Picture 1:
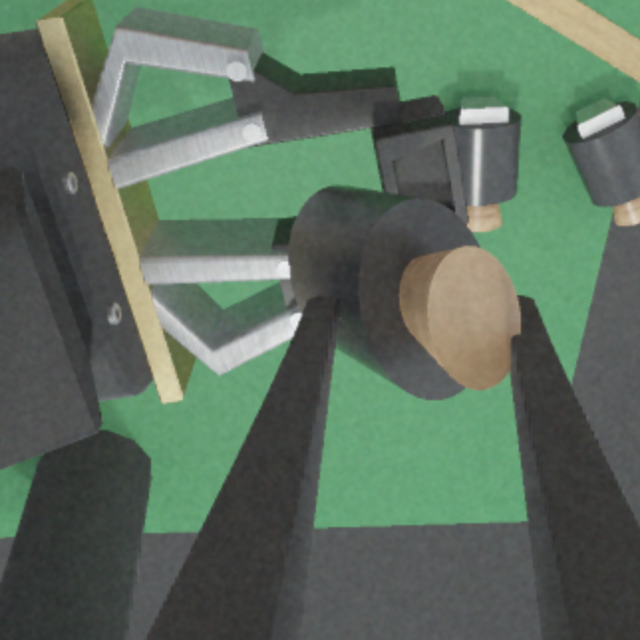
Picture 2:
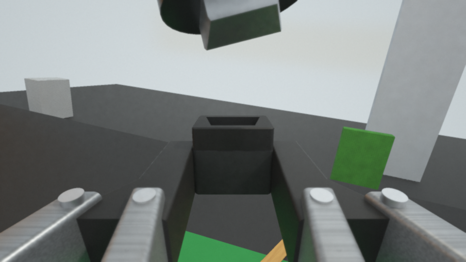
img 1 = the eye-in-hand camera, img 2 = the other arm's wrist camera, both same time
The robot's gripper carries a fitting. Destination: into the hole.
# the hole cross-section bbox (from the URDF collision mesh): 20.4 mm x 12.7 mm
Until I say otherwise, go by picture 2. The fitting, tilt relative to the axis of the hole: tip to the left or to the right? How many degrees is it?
right, 14°

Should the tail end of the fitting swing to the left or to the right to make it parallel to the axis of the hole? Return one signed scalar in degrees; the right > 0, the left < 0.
+14

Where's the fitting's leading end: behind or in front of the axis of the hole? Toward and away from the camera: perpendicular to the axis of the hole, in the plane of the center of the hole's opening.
in front

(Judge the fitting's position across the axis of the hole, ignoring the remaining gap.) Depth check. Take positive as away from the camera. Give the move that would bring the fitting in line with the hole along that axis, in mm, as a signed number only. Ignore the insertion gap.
+22.4

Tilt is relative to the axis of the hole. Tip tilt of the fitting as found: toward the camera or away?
As found, the tip is tilted 21° toward the camera.

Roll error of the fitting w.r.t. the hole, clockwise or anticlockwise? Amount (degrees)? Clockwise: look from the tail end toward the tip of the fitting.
0°

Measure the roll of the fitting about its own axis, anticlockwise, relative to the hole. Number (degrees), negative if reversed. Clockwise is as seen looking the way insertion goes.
0
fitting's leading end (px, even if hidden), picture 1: x=337, y=264
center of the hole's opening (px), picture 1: x=423, y=183
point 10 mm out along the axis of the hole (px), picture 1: x=429, y=200
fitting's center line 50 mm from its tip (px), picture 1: x=447, y=307
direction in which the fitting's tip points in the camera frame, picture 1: [-0.45, -0.05, 0.89]
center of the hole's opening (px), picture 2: x=233, y=120
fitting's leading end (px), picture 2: x=243, y=28
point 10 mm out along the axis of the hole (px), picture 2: x=233, y=92
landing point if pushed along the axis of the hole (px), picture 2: x=242, y=141
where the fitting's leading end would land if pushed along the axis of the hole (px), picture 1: x=331, y=212

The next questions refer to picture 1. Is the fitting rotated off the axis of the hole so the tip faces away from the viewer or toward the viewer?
away

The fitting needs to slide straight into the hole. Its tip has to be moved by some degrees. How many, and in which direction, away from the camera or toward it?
14 degrees, toward the camera.
